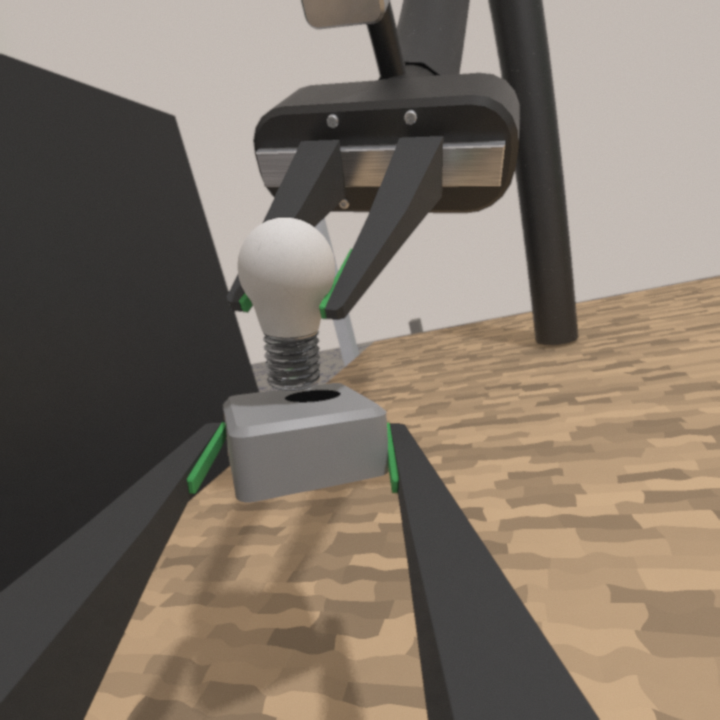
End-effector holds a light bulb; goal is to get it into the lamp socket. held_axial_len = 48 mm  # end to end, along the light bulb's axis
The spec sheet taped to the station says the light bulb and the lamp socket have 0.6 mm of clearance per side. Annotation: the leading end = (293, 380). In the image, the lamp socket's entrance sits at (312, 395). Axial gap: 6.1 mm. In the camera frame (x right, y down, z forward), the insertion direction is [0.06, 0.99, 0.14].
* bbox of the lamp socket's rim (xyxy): [284, 389, 340, 402]
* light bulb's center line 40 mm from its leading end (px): (285, 249)
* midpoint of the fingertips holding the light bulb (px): (281, 310)
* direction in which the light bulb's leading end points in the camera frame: [0.00, 0.93, 0.37]
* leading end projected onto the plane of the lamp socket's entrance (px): (295, 399)
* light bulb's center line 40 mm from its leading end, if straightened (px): (282, 248)

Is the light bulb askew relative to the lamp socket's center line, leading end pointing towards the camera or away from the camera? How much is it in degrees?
away, 14°

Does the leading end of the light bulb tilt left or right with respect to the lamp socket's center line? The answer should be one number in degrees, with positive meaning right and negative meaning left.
-1

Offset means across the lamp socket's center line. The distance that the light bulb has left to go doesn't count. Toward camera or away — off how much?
2.8 mm toward the camera.
